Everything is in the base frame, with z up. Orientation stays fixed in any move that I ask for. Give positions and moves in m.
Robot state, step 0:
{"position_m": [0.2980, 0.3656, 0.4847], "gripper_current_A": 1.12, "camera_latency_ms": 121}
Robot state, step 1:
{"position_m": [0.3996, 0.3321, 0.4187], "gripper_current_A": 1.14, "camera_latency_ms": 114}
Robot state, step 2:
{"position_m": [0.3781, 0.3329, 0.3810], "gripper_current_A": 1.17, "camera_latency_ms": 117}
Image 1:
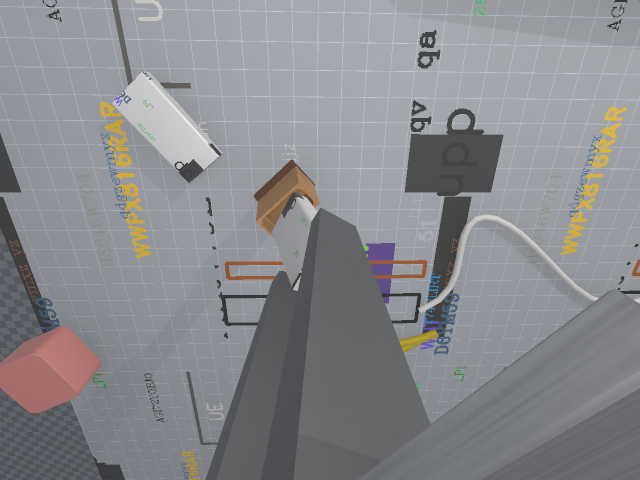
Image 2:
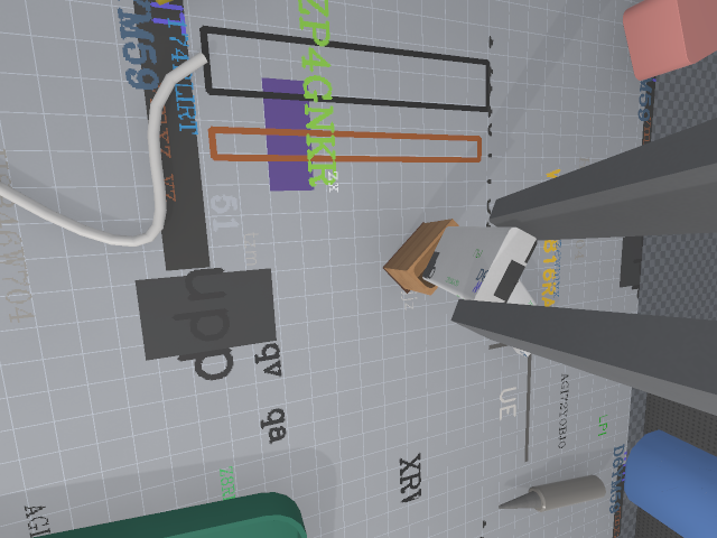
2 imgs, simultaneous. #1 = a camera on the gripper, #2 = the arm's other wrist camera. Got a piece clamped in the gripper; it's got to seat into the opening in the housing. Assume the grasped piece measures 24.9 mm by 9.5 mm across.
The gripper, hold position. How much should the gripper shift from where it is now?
[0.0000, 0.0000, 0.0000]
